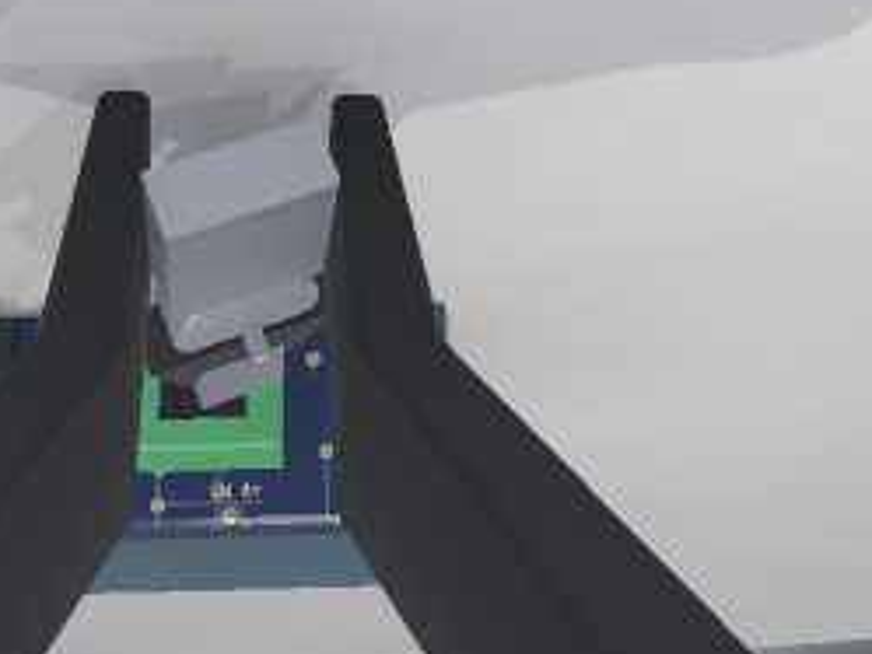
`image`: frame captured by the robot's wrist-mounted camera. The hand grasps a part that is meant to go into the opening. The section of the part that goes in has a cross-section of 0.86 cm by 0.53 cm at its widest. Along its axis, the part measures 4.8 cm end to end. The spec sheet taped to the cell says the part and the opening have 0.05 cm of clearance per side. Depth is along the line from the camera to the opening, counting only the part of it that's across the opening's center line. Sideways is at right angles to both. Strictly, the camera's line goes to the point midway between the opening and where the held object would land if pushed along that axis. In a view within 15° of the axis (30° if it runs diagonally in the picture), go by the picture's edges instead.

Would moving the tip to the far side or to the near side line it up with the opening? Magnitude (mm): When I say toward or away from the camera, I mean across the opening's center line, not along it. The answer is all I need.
1.7 mm to the far side

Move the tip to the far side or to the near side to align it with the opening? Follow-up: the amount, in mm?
1.7 mm to the far side

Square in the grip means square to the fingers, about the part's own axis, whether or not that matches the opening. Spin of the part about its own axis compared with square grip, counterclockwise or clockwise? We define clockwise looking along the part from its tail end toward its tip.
Counterclockwise

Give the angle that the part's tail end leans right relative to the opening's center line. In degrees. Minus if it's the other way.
6

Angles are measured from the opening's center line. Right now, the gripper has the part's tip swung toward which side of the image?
Left

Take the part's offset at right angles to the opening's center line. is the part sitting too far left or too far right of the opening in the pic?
too far right

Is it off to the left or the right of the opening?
right

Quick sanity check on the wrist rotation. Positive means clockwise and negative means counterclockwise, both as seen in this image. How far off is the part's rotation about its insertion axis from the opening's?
-20°

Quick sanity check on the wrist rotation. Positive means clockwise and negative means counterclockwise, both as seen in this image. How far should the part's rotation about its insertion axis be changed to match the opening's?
20°

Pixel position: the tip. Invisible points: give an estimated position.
(232, 372)

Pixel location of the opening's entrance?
(203, 389)

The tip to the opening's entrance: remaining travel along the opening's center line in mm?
6.3 mm

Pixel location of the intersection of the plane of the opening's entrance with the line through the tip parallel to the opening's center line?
(239, 391)
